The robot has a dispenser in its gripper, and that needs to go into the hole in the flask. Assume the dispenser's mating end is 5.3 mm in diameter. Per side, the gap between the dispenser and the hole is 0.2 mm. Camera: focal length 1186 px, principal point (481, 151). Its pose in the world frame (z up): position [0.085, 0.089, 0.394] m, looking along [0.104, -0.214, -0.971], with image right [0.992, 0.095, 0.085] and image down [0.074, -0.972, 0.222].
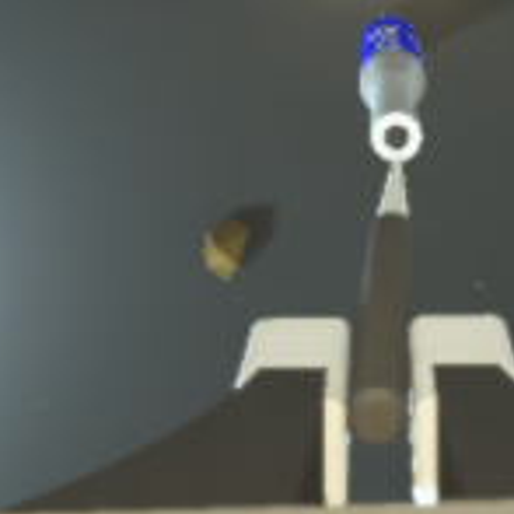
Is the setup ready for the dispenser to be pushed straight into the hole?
Yes. It's lined up and straight, so guide it straight in.
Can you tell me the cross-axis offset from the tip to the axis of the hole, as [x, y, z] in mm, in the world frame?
[0.0, 0.0, 0.0]
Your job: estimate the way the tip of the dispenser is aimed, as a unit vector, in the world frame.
[0.03, -0.01, -1.00]
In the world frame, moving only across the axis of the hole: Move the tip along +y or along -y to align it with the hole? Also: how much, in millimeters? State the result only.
0.0 mm
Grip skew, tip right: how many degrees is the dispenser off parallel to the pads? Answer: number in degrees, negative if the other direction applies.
2
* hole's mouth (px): (396, 137)
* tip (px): (397, 154)
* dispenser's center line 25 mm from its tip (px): (395, 185)
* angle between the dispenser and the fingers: 2°
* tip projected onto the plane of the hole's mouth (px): (396, 137)
